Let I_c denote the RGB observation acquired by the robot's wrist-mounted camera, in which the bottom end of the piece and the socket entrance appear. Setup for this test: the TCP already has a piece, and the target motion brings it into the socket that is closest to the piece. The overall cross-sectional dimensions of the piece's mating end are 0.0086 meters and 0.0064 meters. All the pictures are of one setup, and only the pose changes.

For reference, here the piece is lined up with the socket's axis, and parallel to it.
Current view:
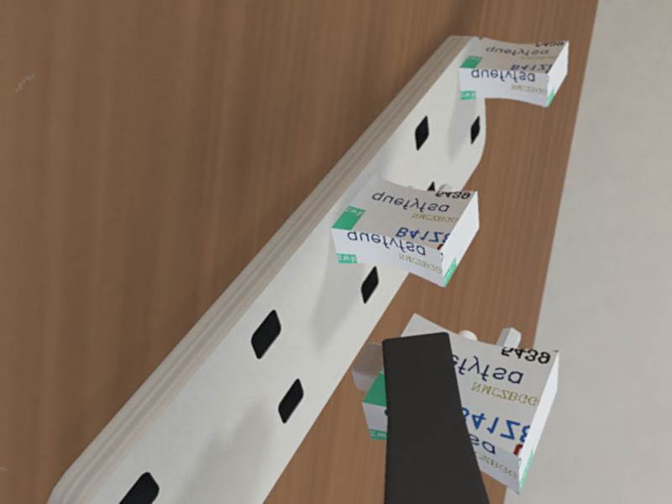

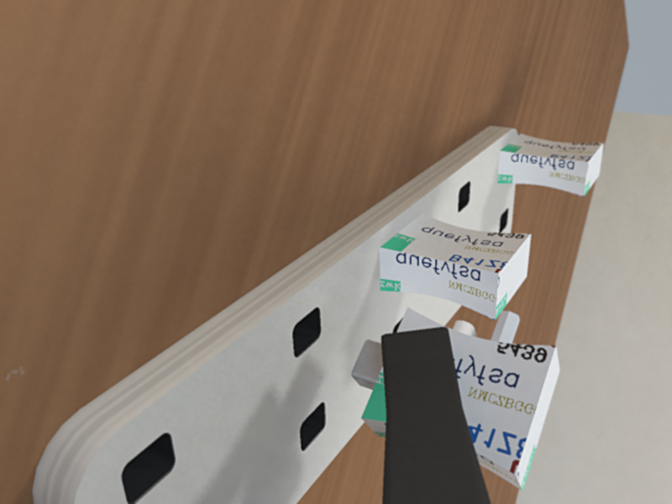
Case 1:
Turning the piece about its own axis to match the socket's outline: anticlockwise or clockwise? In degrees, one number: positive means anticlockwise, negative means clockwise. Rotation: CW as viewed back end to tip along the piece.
-35
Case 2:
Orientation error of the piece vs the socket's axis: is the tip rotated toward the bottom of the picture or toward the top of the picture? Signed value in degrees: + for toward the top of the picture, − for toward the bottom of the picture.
0
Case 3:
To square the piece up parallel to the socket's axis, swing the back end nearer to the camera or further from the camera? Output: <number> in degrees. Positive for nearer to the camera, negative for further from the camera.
0

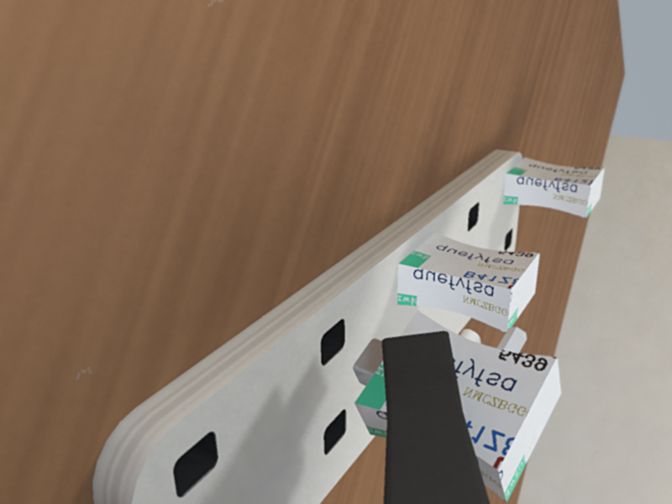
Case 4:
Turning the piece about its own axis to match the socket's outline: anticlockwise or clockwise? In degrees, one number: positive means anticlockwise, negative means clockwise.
-25
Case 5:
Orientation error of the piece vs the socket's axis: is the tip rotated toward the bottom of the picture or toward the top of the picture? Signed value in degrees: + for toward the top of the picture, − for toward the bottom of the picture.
4
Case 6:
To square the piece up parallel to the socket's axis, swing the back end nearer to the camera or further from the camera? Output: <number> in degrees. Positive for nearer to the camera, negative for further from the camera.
-6
